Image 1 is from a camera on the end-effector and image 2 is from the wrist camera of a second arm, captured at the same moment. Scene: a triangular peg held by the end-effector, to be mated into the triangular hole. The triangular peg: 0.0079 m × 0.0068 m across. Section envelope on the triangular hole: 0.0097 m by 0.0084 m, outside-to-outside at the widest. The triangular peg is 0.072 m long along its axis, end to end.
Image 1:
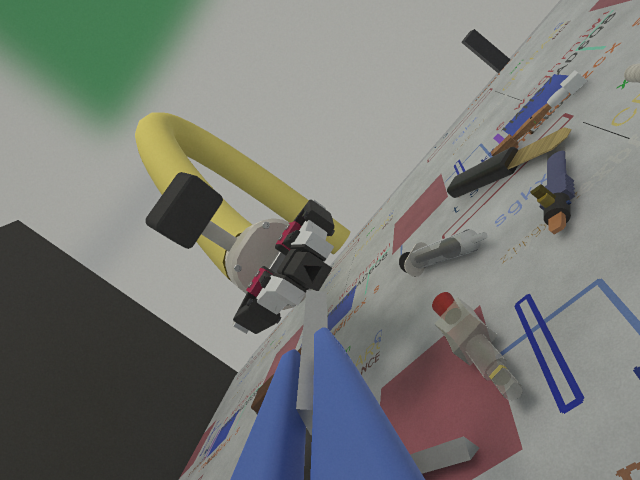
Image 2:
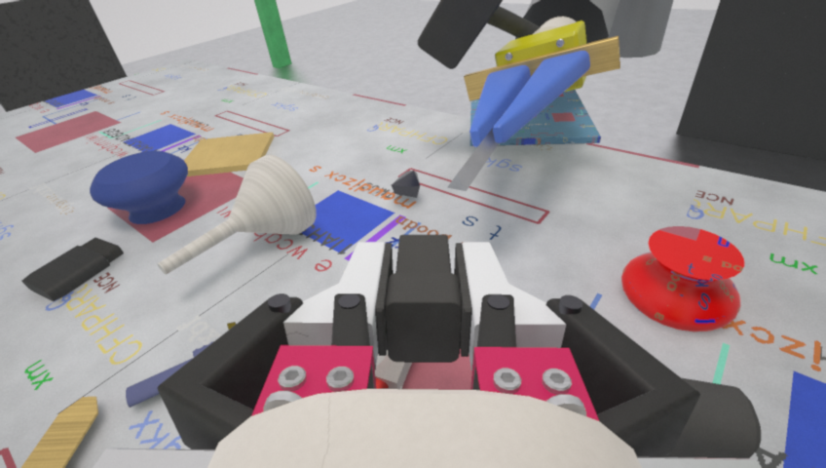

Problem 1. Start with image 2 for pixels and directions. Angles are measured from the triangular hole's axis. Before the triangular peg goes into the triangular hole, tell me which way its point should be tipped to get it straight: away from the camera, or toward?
Toward
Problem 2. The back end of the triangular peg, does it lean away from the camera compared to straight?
No
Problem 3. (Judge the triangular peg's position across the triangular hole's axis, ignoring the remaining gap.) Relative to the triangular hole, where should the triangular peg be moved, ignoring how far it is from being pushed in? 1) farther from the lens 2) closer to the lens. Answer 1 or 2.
1
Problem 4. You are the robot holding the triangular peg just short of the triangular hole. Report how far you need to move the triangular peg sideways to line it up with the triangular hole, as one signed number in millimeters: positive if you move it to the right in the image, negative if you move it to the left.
-13.2 mm
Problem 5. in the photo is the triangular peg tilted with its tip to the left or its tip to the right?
left
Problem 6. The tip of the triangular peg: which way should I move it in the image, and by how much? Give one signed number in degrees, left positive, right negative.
-23.4°
